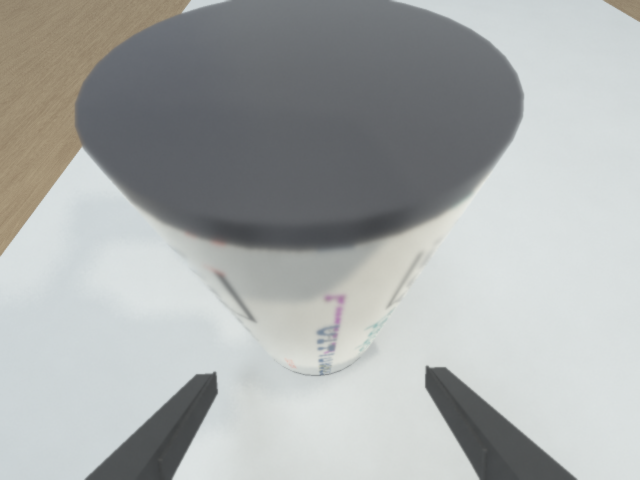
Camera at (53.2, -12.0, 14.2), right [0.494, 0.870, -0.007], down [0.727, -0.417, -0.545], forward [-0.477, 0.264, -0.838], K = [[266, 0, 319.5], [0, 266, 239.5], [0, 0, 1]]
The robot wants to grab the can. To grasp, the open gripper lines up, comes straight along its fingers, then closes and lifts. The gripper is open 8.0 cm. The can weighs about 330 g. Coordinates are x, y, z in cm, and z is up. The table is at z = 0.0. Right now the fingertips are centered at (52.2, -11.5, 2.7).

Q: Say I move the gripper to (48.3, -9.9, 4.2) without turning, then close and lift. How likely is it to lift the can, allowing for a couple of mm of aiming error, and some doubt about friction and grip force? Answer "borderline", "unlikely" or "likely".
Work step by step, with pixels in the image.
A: Open fingertips: (214, 268) and (403, 263)
Their height above the table: 4.2 cm
Way in: clear.
The fingers overlap it by 6.4 cm from their tips.
Width at the pads: 6.5 cm
Once gripped, the pads press on it head-on.
Weight: about 330 g
Center of mass: (313, 252)
The pads can hold that.
Answer: likely
